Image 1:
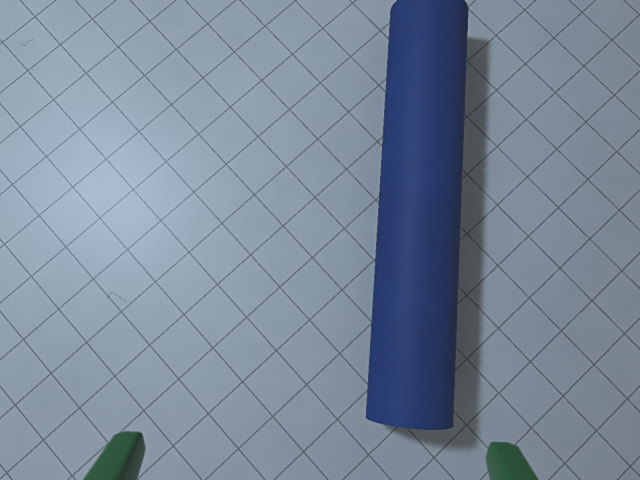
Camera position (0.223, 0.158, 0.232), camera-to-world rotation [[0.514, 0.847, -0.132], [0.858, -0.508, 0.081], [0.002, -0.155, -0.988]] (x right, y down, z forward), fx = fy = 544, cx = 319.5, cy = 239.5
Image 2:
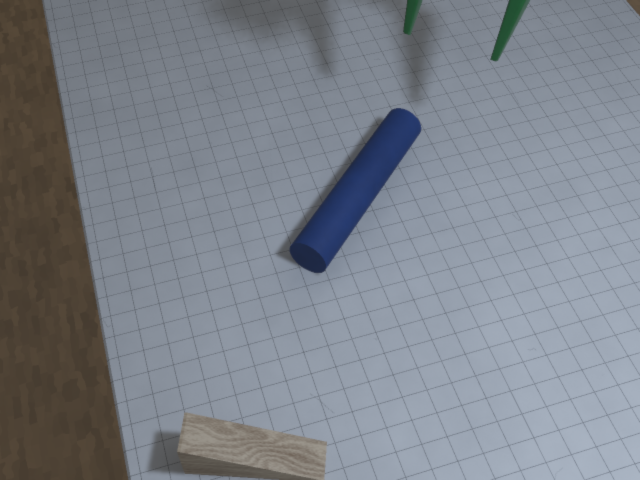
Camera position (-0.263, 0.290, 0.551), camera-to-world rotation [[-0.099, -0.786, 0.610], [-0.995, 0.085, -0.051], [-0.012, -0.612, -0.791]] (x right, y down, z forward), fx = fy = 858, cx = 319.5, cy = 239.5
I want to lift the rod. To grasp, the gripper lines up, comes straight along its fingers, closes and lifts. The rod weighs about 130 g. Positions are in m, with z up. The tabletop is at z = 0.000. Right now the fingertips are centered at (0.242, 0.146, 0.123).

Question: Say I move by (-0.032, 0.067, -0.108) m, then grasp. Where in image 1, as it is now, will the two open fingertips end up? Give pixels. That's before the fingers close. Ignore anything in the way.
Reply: (337, 226) and (499, 230)

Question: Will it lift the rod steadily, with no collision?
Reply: Yes
